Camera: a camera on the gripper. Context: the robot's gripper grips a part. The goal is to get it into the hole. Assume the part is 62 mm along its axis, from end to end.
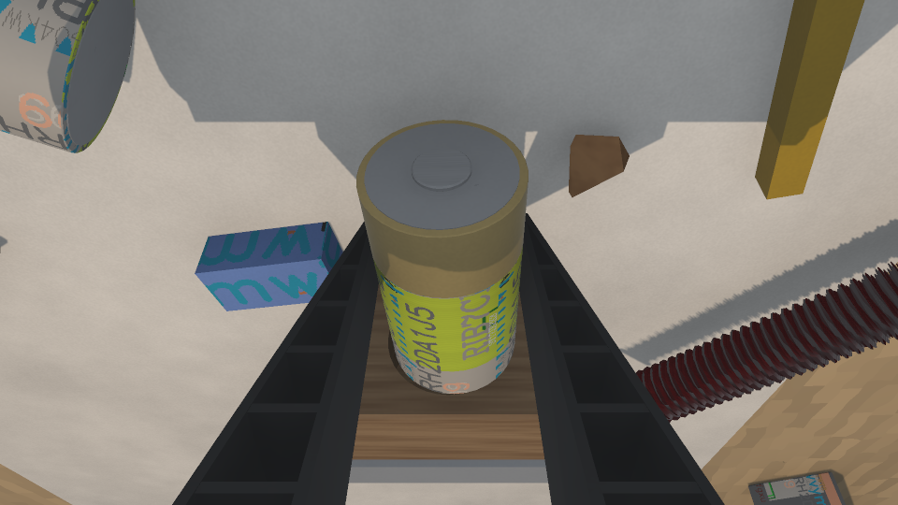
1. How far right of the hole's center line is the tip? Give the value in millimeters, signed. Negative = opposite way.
2
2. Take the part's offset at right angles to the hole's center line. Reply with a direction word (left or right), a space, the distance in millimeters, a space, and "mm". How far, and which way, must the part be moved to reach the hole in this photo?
left 2 mm
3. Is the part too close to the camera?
Yes.
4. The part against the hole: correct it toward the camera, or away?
away
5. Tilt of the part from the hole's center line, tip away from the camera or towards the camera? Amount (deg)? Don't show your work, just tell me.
0.0 deg
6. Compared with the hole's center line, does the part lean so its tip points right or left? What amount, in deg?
2.7 deg right
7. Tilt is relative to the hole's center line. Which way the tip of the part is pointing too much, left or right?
It points too much to the right.
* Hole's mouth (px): [448, 339]
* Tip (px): [454, 338]
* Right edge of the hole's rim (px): [508, 339]
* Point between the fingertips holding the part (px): [448, 235]
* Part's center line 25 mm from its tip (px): [450, 284]
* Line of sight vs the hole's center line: 31.1 deg
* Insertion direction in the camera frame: [0.00, 0.64, 0.76]
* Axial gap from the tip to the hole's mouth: 2 mm
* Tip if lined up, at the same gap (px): [448, 335]
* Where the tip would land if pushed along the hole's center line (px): [454, 342]
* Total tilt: 2.7 deg
